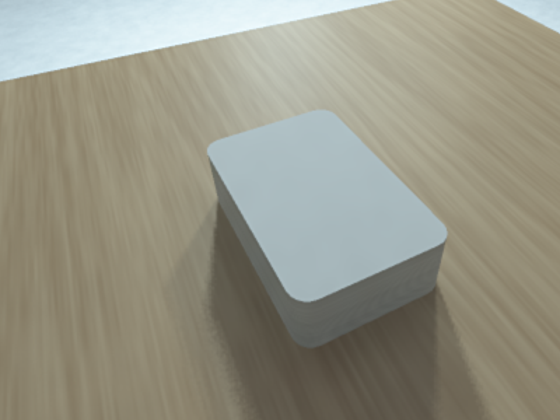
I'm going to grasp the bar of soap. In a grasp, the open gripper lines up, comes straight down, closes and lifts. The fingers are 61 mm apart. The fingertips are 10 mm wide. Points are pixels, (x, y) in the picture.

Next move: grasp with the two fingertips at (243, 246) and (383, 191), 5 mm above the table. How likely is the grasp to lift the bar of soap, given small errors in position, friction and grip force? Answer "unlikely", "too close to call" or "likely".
too close to call
